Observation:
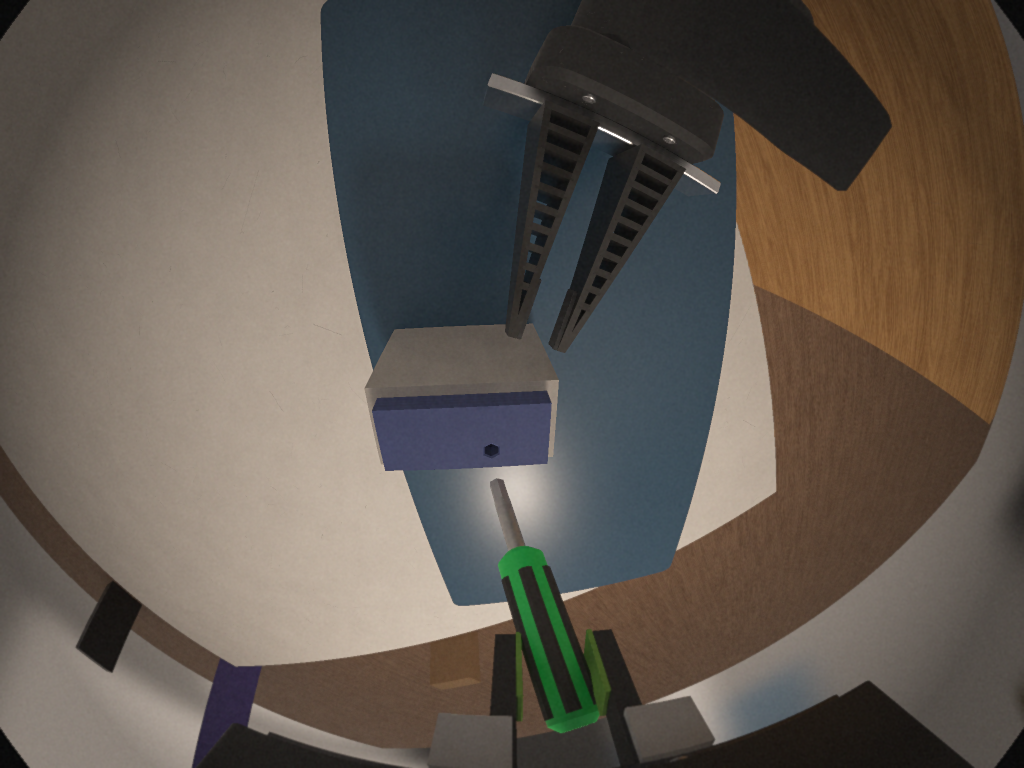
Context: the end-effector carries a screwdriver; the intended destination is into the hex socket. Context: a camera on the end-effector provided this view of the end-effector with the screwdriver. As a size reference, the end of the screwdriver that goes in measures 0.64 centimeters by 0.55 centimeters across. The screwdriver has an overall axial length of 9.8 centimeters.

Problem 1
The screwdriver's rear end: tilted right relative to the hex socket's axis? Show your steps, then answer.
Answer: Leading end at (496, 482)
50 mm back along its center line: (531, 592)
If it were straight, that would be at (507, 586)
The difference has a component of 23.3 px right
At about 3.13 px/mm, that's 23.3 / 3.13 = 7.4 mm
Its rear end leans asin(7.4 / 50) = 9° that way, so its leading end points left
Answer: yes

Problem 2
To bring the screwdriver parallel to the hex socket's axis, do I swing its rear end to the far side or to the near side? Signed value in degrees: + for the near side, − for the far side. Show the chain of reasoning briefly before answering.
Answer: If it were straight, the screwdriver would be seen about 42° from end-on
It's seen about 51° from end-on
Its rear end leans 51 - 42 = 9° to the far side, so its leading end points to the near side
Answer: 9

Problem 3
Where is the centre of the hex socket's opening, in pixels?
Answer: (491, 450)

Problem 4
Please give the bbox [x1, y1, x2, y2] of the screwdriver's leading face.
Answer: [489, 477, 503, 487]

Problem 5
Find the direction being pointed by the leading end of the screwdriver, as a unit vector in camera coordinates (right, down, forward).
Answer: [-0.25, -0.56, 0.79]

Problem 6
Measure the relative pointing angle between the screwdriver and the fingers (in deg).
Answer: 38°

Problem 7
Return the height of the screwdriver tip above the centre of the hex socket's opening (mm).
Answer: 20.3 mm

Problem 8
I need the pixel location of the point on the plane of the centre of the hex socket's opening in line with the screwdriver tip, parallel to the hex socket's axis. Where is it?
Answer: (493, 452)

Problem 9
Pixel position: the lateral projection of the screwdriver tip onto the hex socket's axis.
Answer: (494, 481)

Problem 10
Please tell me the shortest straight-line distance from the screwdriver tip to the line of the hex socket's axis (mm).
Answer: 1.2 mm
